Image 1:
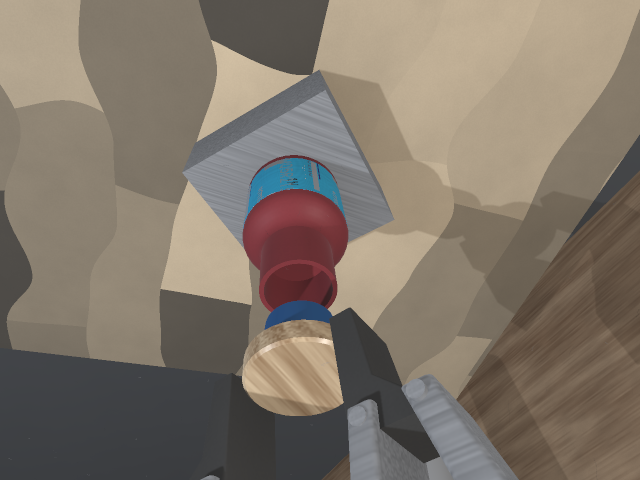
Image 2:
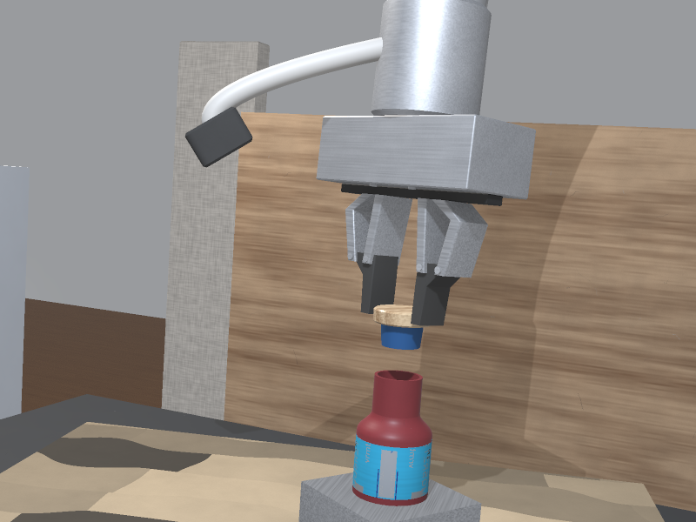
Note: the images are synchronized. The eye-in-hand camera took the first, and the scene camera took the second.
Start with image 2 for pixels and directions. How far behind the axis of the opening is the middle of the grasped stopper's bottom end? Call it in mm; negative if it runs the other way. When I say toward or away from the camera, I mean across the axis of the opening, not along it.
0.0
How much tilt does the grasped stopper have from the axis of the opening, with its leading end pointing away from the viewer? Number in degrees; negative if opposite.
0.0
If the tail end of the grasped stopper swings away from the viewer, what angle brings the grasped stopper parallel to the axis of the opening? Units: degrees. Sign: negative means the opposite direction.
0.0
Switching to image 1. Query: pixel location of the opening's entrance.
[298, 291]
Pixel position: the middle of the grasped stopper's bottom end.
[300, 326]
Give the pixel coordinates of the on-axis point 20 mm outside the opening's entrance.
[300, 327]
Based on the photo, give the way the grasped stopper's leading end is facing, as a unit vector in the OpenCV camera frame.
[-0.07, -0.56, 0.83]
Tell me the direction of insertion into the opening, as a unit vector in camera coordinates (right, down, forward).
[-0.07, -0.56, 0.83]
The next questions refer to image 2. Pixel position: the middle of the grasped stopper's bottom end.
[400, 345]
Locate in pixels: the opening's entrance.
[398, 375]
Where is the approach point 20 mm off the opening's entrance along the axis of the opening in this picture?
[400, 344]
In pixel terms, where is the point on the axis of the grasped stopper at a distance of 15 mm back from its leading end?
[402, 322]
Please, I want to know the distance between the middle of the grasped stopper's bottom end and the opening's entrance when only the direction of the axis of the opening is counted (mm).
19.3
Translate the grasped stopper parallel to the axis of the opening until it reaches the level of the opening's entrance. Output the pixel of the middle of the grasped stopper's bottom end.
[398, 375]
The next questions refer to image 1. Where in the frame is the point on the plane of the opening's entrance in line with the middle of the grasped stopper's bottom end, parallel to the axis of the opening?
[298, 291]
